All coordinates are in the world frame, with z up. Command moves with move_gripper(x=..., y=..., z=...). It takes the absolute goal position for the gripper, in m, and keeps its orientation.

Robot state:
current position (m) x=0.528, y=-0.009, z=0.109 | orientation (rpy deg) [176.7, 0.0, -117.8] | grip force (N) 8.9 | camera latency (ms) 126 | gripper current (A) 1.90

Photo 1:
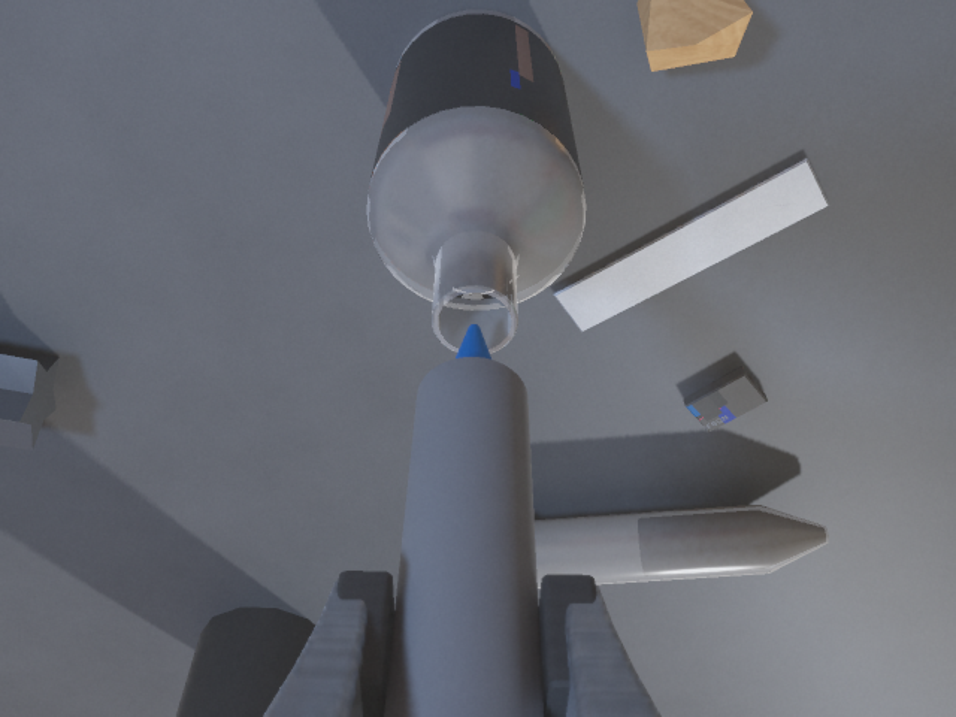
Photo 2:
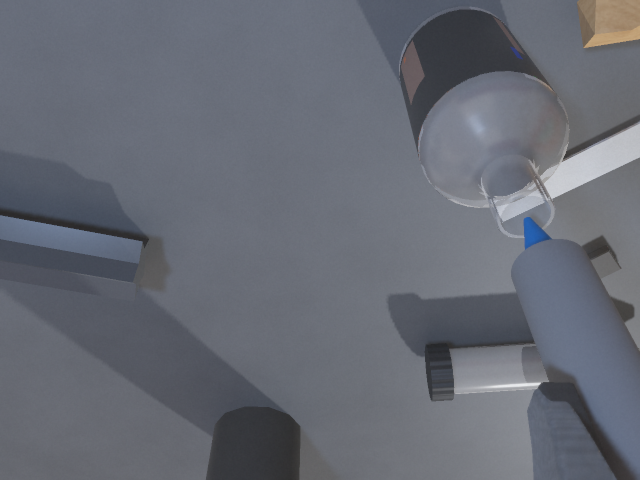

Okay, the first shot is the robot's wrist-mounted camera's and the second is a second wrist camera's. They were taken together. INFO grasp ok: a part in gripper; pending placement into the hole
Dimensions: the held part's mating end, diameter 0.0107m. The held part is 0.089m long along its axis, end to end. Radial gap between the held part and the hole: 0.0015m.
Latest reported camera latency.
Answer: 126 ms

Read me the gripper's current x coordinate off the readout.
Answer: 0.528

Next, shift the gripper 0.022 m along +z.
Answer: move_gripper(x=0.528, y=-0.009, z=0.131)
